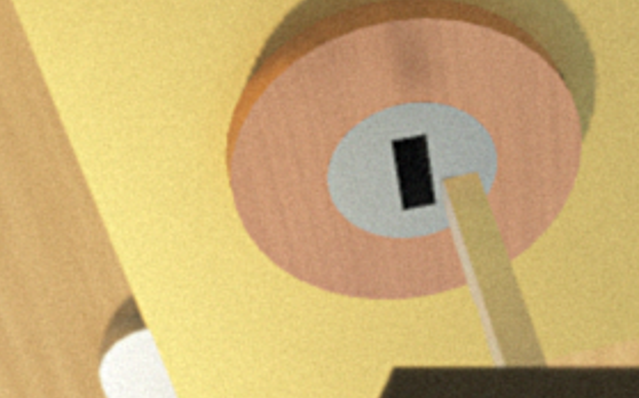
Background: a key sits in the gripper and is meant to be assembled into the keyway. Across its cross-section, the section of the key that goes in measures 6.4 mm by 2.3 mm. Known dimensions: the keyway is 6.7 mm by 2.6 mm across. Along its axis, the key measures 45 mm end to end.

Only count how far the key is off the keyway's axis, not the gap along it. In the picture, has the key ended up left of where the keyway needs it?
No
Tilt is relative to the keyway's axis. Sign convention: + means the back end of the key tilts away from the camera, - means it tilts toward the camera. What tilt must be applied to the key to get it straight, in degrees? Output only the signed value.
+2
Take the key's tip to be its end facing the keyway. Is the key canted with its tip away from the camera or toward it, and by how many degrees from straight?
Tip away from the camera, 2°
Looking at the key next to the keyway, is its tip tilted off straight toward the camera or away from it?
Its tip is tilted off away from the camera.
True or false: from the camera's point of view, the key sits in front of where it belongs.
True
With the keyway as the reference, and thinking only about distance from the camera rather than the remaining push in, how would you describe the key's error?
Closer to the camera than the target
